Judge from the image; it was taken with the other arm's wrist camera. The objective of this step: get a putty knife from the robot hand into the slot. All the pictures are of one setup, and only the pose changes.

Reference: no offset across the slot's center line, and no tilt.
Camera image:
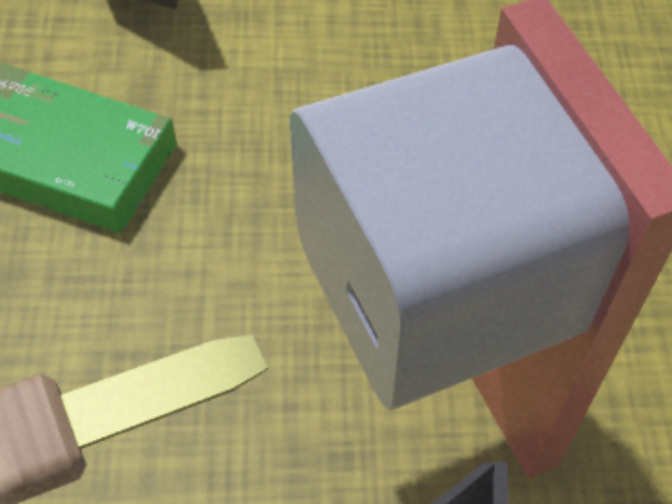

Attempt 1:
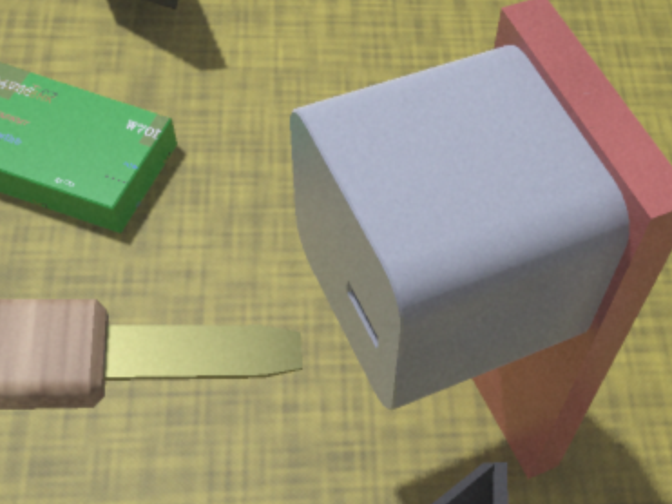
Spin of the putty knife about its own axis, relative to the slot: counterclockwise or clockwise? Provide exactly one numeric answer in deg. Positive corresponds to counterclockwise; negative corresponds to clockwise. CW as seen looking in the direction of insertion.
-0.5

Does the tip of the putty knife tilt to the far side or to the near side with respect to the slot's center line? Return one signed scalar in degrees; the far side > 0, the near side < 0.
-5.3

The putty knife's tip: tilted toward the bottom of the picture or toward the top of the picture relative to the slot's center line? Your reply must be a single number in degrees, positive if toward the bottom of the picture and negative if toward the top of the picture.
20.0

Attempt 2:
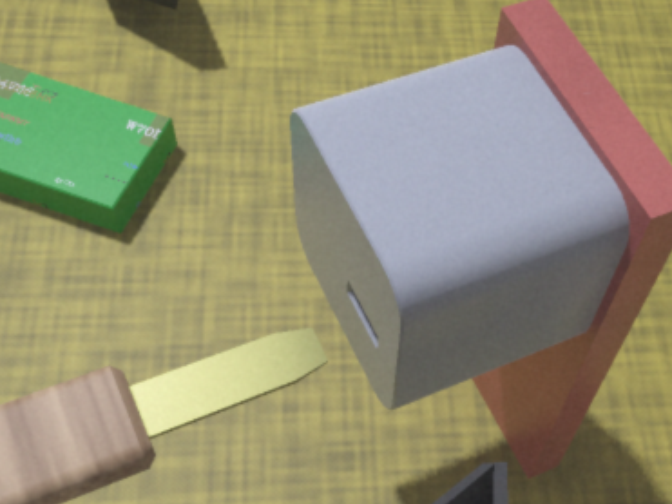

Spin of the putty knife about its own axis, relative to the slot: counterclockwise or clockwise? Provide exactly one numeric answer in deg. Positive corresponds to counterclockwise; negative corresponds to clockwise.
-2.2

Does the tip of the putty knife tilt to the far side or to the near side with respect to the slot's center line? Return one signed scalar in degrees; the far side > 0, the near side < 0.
-0.2

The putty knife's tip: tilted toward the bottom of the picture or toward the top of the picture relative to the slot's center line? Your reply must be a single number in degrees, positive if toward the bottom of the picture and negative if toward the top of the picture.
-0.1

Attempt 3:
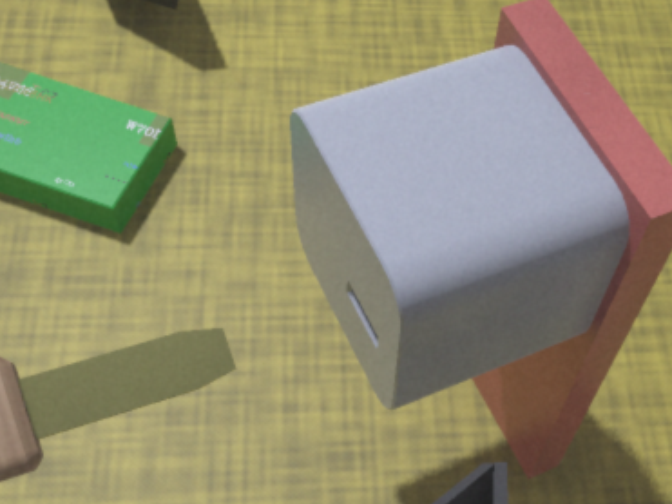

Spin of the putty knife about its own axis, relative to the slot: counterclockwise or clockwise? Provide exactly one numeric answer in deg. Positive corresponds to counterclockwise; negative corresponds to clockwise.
-20.8

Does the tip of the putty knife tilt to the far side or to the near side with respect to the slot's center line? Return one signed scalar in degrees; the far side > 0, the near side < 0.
-1.6

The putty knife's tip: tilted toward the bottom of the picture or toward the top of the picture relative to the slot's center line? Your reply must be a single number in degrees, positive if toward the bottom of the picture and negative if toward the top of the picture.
3.2

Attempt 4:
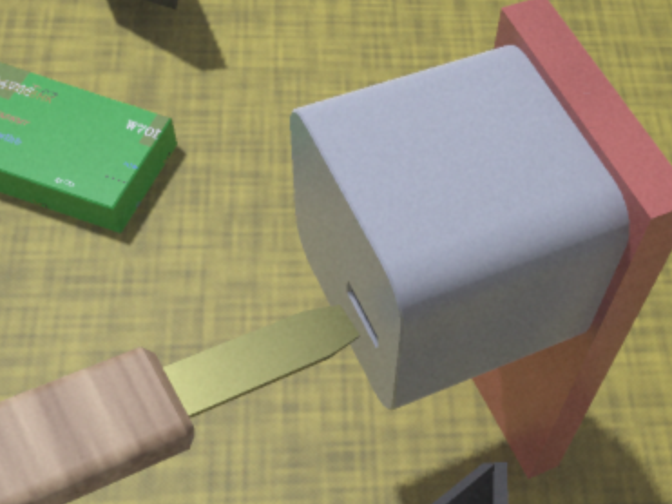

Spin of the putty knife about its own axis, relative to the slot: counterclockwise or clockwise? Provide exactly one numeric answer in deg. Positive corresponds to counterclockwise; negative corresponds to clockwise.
0.0

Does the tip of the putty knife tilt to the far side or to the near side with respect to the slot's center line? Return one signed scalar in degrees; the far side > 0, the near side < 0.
6.9

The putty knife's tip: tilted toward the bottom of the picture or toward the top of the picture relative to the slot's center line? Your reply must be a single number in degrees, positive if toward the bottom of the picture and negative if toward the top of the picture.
-2.1
